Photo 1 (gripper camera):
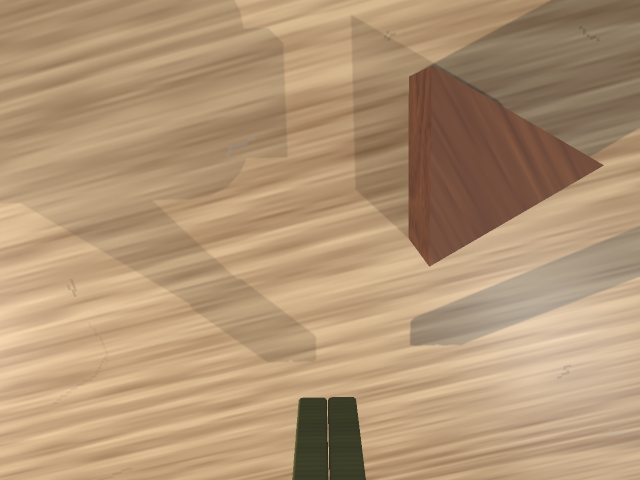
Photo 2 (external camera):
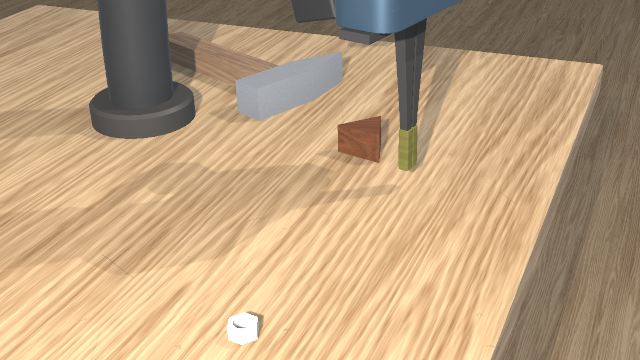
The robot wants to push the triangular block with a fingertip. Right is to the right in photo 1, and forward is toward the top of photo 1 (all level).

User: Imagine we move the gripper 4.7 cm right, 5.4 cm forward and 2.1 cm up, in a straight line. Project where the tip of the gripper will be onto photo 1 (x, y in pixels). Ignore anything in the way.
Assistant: (616, 201)

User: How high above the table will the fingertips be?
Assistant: 3.7 cm

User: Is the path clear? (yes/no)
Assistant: yes
